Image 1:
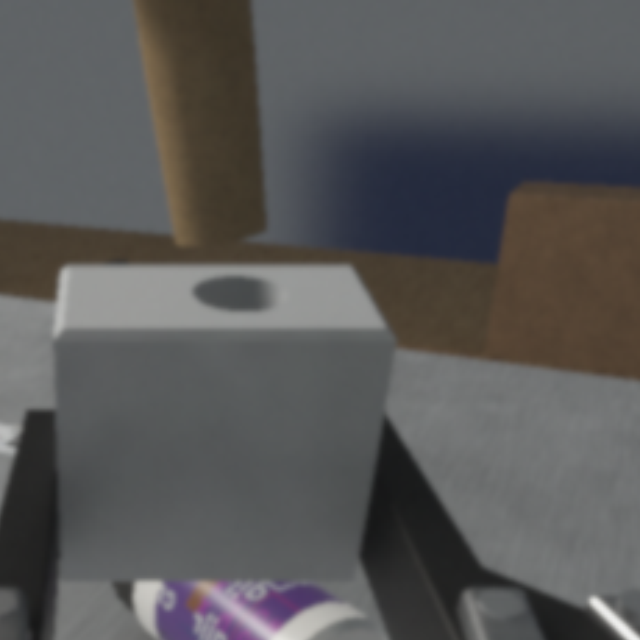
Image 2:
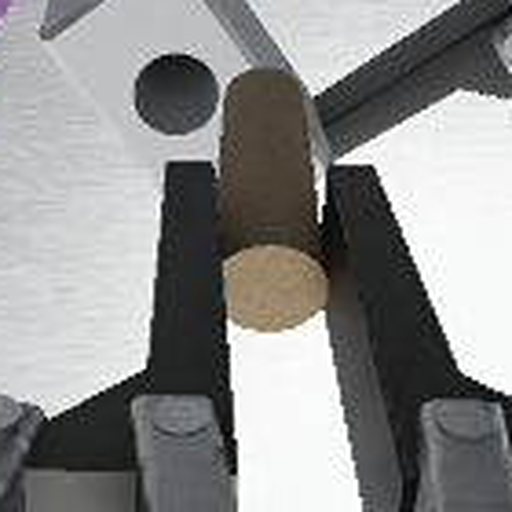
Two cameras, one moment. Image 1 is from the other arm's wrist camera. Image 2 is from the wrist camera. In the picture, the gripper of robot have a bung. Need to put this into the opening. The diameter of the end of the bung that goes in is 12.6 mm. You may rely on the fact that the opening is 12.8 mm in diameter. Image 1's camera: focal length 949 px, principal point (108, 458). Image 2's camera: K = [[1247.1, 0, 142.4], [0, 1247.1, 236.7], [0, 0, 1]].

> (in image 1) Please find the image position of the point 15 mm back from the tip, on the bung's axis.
(204, 104)
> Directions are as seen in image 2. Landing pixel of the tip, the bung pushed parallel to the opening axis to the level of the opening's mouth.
(257, 74)
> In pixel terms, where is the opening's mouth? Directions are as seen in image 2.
(175, 94)
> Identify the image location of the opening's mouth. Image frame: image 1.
(239, 293)
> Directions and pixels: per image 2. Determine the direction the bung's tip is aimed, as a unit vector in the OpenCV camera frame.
[0.06, -0.64, 0.77]
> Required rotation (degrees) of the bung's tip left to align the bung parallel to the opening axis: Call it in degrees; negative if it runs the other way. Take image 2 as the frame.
5.2
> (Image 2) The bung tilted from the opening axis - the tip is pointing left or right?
Right
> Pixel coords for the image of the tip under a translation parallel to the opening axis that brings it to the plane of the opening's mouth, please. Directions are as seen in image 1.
(215, 328)
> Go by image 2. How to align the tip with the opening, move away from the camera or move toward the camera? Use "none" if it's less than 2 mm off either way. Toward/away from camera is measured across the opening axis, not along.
none
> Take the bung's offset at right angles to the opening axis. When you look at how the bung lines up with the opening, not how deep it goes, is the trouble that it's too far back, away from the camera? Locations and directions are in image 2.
No
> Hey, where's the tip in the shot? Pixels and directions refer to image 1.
(221, 235)
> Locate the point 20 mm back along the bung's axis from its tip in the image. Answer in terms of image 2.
(266, 189)
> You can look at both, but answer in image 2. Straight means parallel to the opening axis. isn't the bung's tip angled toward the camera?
yes
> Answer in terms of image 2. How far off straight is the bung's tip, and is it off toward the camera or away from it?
13.5°, toward the camera
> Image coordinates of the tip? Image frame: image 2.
(263, 101)
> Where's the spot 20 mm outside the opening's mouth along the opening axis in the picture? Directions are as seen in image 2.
(178, 143)
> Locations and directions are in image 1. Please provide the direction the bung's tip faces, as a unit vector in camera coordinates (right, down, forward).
[0.17, 0.92, 0.36]
